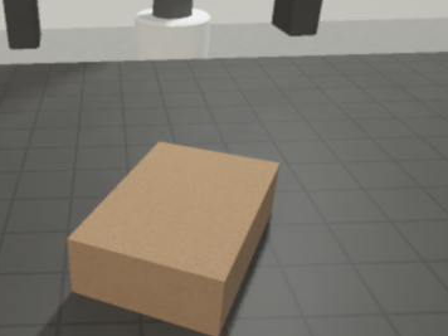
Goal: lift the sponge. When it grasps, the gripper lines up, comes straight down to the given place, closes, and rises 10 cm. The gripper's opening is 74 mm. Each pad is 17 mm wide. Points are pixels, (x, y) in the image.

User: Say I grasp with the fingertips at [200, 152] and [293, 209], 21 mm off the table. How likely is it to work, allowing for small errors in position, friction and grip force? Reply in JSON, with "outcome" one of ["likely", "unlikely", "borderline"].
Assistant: {"outcome": "unlikely"}
